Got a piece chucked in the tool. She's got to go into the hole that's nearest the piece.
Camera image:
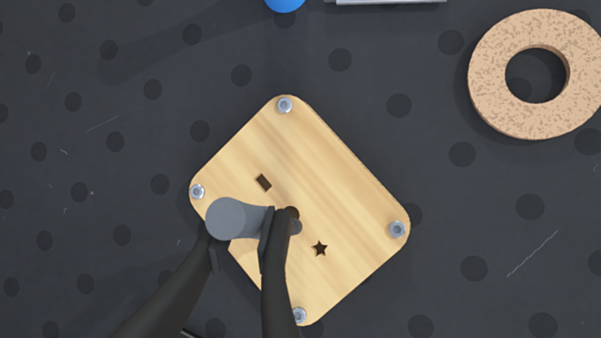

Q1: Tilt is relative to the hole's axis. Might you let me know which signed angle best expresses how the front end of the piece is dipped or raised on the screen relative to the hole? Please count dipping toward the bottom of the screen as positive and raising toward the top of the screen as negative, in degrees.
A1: +6.3°
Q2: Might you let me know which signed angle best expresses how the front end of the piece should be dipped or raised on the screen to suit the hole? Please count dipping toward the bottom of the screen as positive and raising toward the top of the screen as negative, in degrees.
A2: -6.3°
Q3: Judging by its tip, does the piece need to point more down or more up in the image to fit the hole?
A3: up
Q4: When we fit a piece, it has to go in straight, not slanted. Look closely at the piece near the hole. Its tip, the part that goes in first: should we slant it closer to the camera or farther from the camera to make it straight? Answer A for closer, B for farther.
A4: A
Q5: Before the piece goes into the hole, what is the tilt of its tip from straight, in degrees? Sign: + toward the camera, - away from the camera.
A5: -4.1°
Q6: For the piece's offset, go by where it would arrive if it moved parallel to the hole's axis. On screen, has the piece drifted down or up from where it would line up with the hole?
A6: Down
